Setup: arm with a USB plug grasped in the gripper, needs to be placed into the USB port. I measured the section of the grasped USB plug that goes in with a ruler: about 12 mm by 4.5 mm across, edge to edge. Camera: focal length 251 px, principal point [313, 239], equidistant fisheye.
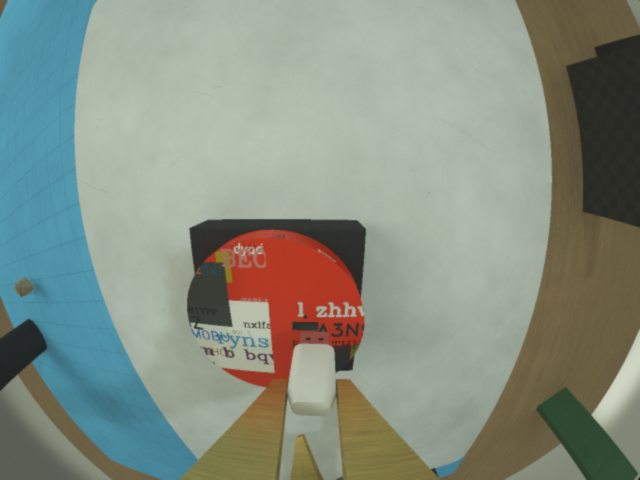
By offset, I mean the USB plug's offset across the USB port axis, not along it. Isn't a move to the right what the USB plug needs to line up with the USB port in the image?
No

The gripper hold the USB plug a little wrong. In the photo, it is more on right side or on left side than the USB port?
Right side

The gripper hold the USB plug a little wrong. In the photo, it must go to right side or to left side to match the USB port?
Left side

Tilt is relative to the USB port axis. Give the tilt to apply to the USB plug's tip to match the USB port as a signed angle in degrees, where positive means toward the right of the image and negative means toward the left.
-2°

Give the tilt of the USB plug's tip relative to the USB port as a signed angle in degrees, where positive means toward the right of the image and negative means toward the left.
+2°

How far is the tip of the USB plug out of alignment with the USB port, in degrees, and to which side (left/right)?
2 degrees, right
